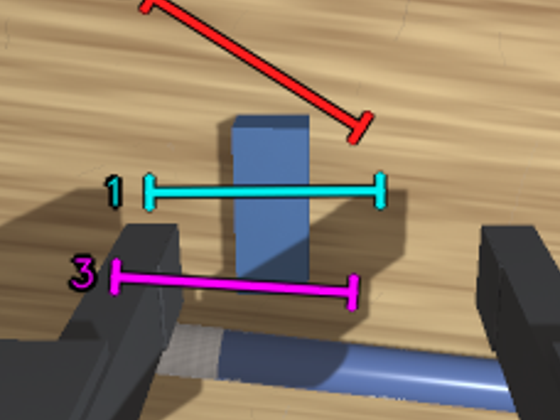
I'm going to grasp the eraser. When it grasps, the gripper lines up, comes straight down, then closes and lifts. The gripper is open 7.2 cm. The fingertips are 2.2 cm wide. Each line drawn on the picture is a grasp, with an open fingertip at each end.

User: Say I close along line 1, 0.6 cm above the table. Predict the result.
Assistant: It's held firmly, and lifts cleanly.
